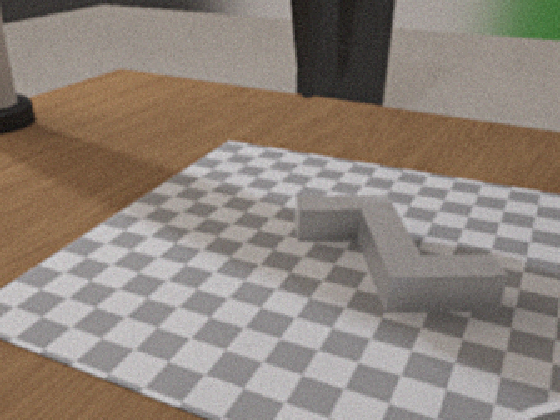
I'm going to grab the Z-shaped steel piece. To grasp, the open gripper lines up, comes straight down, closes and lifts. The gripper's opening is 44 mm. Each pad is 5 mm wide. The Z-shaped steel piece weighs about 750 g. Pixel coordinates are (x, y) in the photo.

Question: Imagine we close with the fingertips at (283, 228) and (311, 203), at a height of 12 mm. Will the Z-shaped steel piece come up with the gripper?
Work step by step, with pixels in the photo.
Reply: Way in: clear.
The fingers overlap it by 11 mm from their tips.
They meet a corner or a slope.
That's too steep for friction to hold.
Answer: No.
